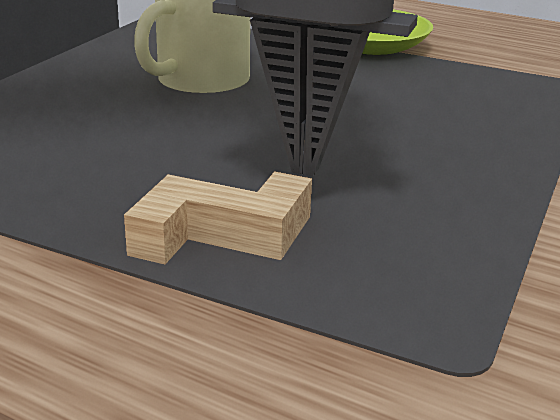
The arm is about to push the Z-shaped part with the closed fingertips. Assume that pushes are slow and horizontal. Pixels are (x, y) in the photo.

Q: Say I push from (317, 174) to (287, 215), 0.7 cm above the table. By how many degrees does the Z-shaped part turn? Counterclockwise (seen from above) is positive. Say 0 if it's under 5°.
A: -13

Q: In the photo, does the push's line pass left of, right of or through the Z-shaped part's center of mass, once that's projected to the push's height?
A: Right of it
